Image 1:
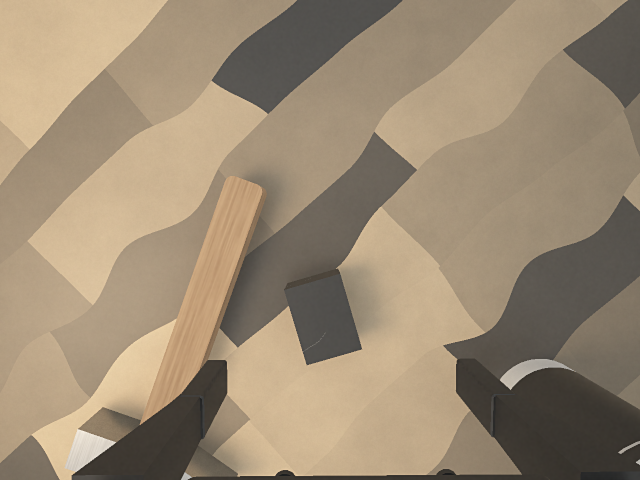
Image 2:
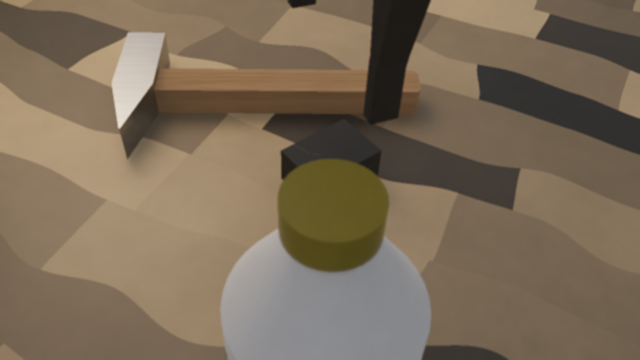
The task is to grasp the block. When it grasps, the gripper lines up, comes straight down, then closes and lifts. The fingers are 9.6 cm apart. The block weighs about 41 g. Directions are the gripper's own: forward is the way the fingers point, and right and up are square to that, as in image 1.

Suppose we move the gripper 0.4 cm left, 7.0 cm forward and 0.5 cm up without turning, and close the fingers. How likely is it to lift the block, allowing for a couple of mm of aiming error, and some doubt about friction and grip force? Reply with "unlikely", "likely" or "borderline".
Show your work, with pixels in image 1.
Open fingertips: [248, 319] and [405, 319]
Their height above the table: 3.1 cm
Way in: clear.
Between the pads: nothing. They close 0.6 cm short of it.
Answer: unlikely

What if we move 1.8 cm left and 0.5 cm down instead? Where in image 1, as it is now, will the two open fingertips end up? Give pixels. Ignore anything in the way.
[185, 389] and [412, 387]

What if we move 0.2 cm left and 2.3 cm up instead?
[221, 323] and [451, 322]

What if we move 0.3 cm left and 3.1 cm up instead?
[219, 305] and [450, 304]
